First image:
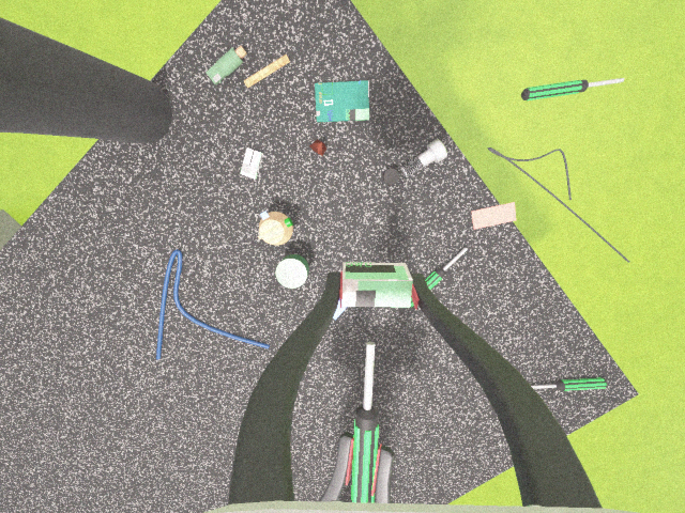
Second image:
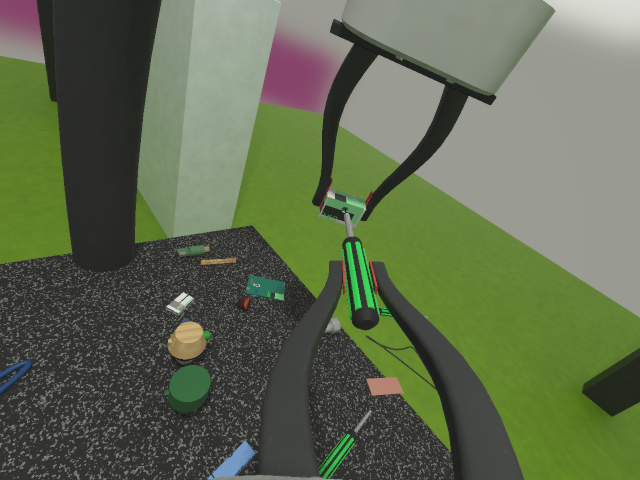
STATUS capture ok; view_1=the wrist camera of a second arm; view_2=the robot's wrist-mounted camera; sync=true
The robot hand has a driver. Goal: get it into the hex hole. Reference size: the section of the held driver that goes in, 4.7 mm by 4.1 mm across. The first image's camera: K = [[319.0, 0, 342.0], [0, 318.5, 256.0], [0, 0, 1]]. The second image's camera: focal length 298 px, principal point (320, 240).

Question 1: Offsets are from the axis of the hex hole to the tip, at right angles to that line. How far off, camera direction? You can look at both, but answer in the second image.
9.7 mm too close to the camera.
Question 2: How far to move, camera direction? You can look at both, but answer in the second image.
9.7 mm away from the camera.
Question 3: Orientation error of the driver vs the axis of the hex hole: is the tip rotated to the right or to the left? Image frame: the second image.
Left
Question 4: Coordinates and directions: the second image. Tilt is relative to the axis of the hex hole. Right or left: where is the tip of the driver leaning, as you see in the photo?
left
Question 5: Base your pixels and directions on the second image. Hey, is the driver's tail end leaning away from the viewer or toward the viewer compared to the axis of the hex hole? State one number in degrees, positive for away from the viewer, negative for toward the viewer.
-9
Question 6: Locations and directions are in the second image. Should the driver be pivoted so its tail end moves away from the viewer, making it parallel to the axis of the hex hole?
Yes
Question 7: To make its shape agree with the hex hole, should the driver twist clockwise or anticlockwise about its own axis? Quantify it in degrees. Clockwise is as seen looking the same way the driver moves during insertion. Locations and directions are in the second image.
Hard to tell from this view: somewhere between 49° clockwise and 1° anticlockwise. I'd look again from closer, or from another side.
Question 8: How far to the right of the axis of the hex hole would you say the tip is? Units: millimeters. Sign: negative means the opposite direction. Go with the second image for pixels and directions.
1.5
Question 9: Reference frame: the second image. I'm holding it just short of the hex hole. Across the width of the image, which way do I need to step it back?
To the left.
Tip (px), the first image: (370, 343)
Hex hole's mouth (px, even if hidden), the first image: (376, 300)
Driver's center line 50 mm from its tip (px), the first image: (366, 422)
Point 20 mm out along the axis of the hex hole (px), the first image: (374, 330)
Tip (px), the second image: (346, 215)
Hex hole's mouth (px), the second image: (344, 209)
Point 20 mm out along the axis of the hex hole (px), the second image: (345, 224)
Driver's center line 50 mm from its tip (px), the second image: (353, 250)
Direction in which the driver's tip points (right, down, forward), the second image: [0.00, -0.52, 0.85]
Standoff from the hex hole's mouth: 21.5 mm
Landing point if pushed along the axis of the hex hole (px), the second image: (345, 200)
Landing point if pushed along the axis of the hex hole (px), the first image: (372, 309)
